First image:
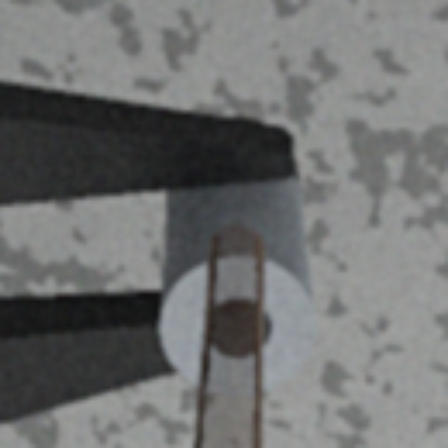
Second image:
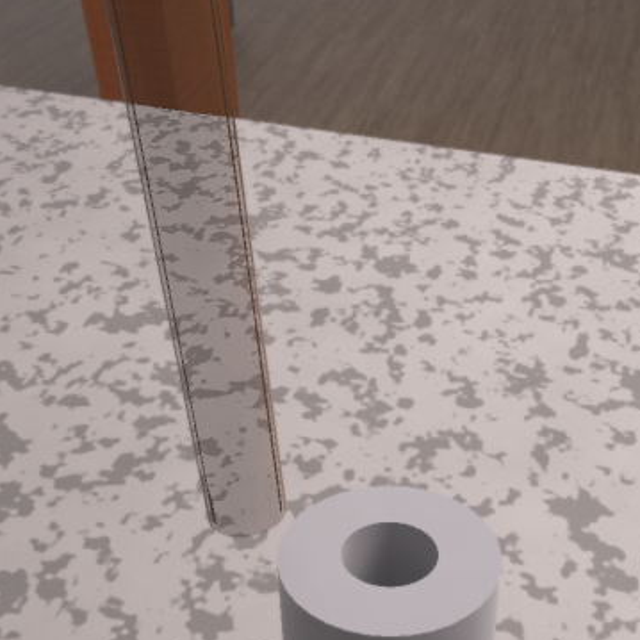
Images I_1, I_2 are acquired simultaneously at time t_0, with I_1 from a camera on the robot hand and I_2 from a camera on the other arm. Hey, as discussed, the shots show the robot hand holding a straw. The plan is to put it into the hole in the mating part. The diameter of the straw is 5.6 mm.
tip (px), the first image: x=236, y=251
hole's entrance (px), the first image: x=238, y=328
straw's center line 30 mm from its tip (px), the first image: x=230, y=389
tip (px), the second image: x=247, y=510
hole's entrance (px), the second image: x=389, y=553
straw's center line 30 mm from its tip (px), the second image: x=174, y=71
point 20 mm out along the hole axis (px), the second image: x=393, y=300
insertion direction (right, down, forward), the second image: [-0.01, 0.85, 0.53]
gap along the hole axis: 3.2 mm
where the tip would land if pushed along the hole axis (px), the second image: x=250, y=545
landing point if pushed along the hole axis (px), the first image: x=236, y=237
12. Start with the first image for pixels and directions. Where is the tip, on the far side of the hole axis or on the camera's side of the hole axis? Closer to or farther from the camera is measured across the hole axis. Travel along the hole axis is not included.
camera's side
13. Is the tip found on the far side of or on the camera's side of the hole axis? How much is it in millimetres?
camera's side, 10.2 mm
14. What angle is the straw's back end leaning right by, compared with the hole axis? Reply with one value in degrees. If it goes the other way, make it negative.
-1.8
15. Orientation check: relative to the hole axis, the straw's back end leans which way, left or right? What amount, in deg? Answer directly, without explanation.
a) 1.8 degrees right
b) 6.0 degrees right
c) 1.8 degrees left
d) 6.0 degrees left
c
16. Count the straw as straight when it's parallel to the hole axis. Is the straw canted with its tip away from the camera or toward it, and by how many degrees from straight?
Tip away from the camera, 2.8°
